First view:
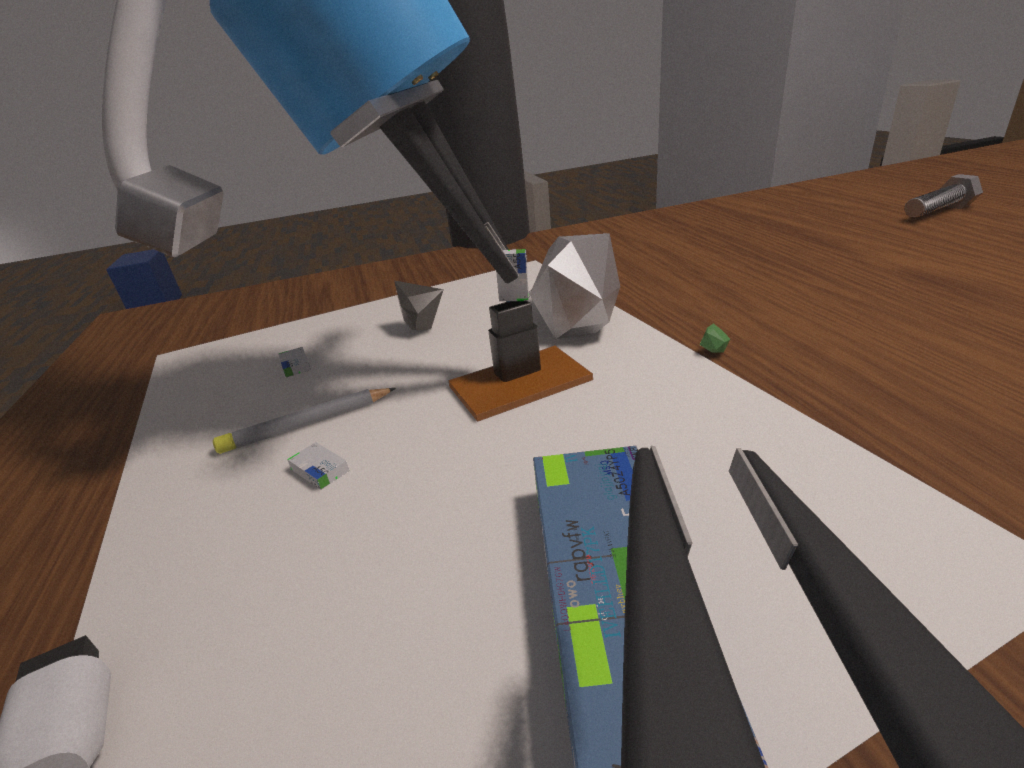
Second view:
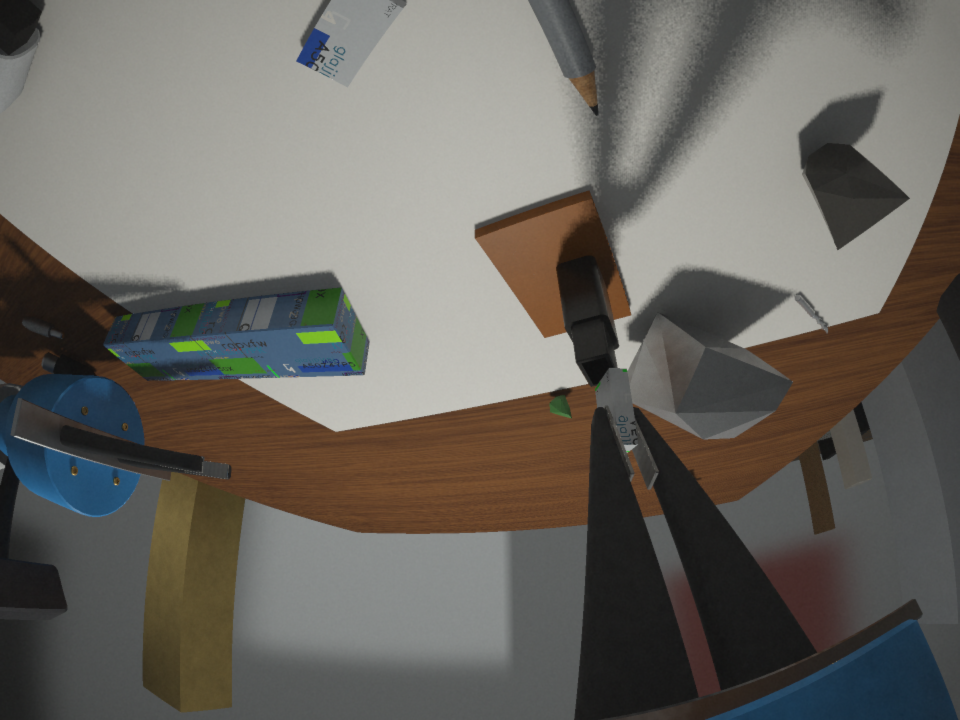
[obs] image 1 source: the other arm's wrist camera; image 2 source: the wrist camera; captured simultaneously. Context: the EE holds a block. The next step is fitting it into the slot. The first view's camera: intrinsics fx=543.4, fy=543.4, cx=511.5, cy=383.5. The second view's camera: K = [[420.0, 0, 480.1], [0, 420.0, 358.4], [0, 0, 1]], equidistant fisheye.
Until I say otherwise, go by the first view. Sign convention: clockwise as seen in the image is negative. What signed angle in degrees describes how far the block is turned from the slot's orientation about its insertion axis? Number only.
-30
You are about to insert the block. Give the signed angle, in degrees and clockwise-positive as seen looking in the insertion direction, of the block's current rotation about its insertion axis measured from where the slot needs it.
+30°
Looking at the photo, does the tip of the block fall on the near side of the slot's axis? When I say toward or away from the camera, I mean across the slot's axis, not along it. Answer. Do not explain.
no
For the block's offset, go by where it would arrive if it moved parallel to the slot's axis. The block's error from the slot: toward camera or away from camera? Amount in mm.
Away from camera, 4.1 mm.
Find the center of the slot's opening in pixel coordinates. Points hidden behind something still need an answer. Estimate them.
[510, 304]
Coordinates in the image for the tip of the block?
[514, 298]
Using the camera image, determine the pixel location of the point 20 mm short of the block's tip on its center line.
[511, 261]
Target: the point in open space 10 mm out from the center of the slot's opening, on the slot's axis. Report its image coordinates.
[507, 286]
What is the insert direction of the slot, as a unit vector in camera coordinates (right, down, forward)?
[0.10, 0.85, 0.52]
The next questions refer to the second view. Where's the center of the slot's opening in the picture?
[599, 372]
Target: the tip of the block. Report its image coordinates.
[610, 378]
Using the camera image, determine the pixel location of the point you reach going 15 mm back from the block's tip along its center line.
[616, 421]
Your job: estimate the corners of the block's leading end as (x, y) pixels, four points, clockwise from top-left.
[608, 367], [626, 368], [611, 388], [594, 388]
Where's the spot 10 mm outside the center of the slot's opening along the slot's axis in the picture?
[603, 400]
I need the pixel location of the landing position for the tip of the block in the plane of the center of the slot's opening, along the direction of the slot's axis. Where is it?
[609, 375]
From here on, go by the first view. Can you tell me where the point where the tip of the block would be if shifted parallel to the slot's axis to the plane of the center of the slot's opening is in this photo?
[514, 301]
